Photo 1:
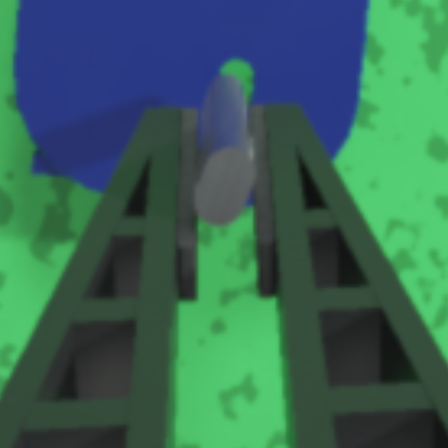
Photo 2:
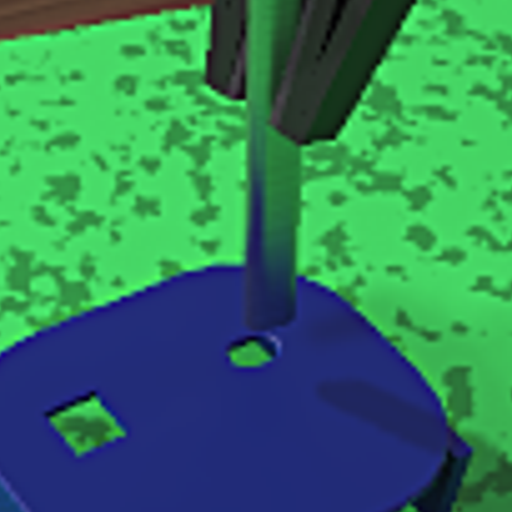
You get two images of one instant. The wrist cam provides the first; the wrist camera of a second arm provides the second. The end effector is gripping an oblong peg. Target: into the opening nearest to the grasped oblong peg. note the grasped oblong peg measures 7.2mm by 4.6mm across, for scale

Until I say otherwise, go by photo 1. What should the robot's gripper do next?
Swing the oblong peg's rear end 4.4° left and 6.2° down in the image, pivoting on its tip. Twist it 15.9° counterclockwise, as seen from its rear end. Shift the oblong peg 1.3 mm right. Then guide it straight in.
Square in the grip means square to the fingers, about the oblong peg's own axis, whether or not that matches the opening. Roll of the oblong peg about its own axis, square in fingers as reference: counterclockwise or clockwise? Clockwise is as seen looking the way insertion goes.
clockwise
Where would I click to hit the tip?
(222, 99)
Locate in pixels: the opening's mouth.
(235, 86)
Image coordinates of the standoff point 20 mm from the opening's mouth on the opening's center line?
(225, 123)
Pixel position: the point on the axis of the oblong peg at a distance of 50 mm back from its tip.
(224, 166)
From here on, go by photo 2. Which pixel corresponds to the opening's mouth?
(254, 349)
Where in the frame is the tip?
(268, 316)
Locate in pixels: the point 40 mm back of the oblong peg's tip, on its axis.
(277, 74)
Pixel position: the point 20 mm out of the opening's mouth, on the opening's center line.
(277, 241)
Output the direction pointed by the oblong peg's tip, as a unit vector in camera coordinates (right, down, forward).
[0.09, 0.63, 0.77]
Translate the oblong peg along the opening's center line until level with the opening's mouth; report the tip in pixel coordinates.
(260, 355)
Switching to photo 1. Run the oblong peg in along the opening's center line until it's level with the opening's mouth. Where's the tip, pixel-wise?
(226, 86)
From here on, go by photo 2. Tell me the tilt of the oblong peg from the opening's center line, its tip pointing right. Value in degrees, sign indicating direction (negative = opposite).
7.4
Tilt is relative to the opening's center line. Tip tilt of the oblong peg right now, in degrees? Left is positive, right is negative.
-7.4°
